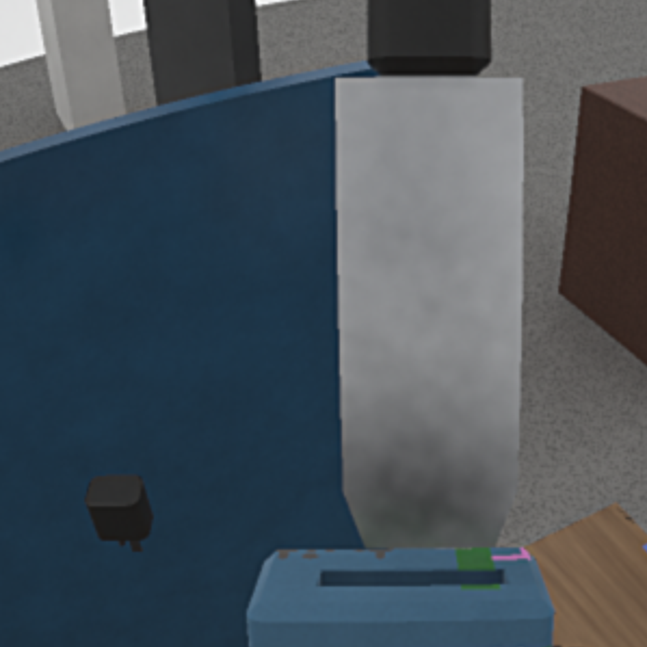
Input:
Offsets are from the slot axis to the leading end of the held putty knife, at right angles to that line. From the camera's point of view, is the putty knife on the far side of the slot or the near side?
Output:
The near side
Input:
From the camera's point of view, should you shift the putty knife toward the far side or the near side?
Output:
The far side
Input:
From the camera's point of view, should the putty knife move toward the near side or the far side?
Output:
Toward the far side.
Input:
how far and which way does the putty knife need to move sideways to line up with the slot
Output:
2 mm left
